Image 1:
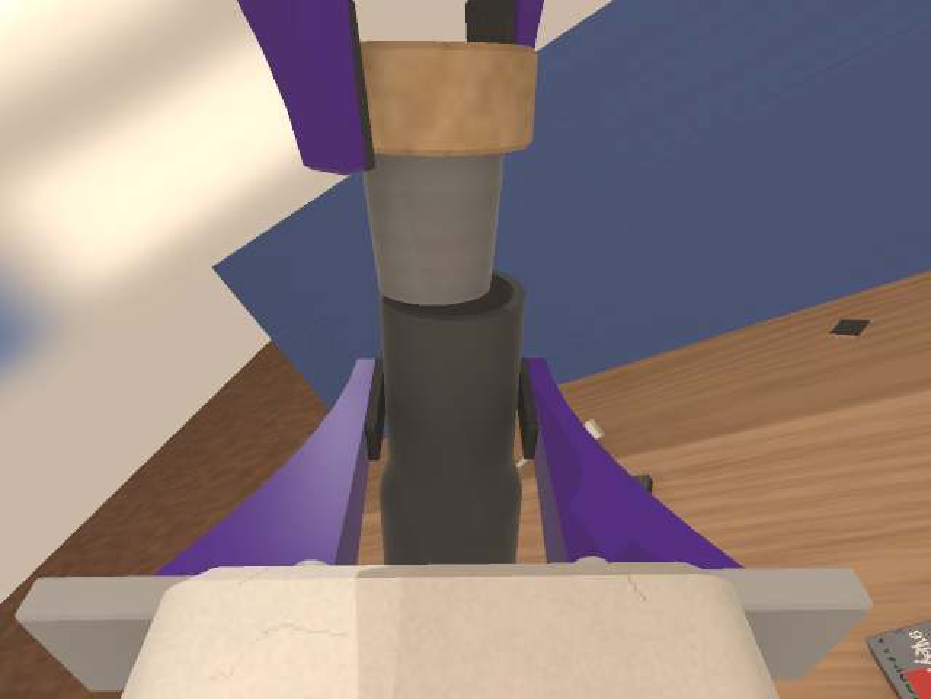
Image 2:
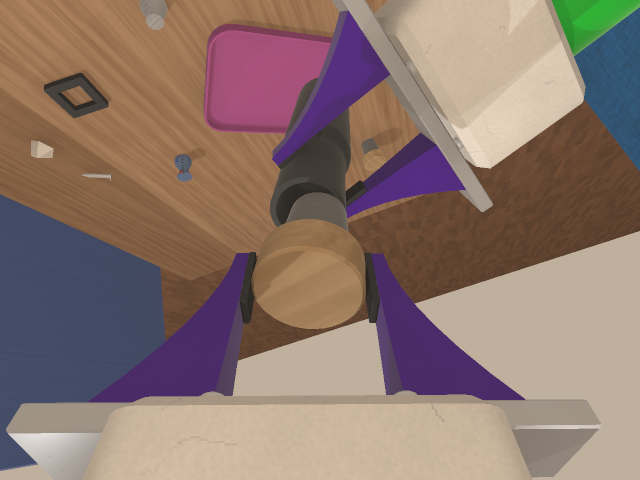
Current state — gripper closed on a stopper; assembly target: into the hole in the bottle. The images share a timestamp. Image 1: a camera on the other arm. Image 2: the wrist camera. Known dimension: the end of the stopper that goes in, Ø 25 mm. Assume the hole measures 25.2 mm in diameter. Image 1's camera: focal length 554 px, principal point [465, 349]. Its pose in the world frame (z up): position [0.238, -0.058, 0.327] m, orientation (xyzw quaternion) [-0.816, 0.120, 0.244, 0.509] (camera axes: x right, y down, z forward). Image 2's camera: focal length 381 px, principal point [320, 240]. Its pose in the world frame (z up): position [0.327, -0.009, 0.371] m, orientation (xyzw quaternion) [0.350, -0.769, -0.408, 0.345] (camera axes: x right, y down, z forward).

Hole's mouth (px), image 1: [452, 289]
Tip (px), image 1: [434, 284]
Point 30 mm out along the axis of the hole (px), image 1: [454, 132]
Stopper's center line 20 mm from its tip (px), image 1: [433, 180]
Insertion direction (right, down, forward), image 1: [-0.02, 0.88, 0.48]
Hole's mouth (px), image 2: [307, 211]
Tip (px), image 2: [318, 216]
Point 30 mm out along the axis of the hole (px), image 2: [300, 259]
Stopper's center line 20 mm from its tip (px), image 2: [314, 249]
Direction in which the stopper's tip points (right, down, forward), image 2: [0.08, -0.61, 0.79]
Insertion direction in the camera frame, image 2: [0.05, -0.58, 0.81]
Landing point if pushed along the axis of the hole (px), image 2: [318, 214]
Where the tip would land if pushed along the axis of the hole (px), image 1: [434, 294]
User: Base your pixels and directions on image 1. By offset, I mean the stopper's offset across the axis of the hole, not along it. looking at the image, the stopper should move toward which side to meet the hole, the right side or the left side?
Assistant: the right side
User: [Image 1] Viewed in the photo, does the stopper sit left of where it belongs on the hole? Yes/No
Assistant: Yes
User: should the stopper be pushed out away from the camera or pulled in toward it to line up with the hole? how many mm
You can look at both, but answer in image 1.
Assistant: pushed out away from the camera, 2.7 mm
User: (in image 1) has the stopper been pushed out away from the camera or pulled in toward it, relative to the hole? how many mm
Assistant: pulled in toward the camera, 2.7 mm
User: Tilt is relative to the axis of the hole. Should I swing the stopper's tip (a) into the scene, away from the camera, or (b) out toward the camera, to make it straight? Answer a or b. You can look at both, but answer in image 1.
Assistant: a
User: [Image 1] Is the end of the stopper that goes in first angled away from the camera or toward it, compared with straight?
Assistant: toward
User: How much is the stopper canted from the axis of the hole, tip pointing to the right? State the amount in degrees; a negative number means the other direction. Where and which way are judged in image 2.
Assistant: +1.3
